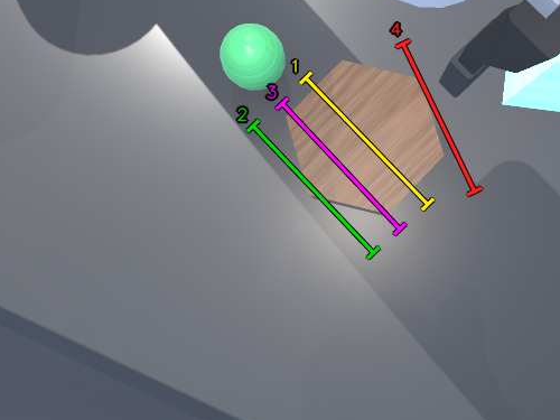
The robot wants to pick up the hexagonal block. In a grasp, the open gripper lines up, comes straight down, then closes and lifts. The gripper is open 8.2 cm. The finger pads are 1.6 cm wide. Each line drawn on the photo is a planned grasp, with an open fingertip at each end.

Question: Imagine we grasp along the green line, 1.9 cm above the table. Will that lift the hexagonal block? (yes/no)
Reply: no
